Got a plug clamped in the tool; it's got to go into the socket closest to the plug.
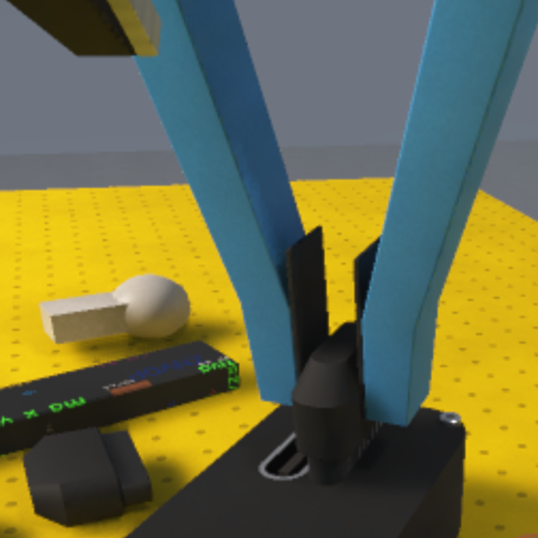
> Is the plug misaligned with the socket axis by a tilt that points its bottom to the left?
No

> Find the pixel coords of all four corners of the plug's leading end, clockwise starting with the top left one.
[360, 409], [390, 415], [337, 488], [303, 481]

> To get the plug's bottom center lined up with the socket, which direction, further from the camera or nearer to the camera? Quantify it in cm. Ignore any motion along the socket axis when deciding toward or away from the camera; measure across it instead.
Further, 0.47 cm

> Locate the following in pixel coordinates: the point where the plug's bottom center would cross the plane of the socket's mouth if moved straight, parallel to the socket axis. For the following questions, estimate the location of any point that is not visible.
[349, 452]

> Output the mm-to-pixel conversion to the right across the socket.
4.6

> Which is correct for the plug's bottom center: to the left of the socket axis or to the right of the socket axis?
Right

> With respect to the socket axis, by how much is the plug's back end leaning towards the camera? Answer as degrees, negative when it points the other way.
+5

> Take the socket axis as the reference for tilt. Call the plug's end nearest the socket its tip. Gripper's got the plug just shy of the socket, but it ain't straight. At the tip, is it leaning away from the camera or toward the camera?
Away

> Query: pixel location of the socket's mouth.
[308, 443]

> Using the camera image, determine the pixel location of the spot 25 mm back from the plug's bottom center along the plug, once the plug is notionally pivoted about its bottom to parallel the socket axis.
[348, 339]

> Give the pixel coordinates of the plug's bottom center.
[349, 446]
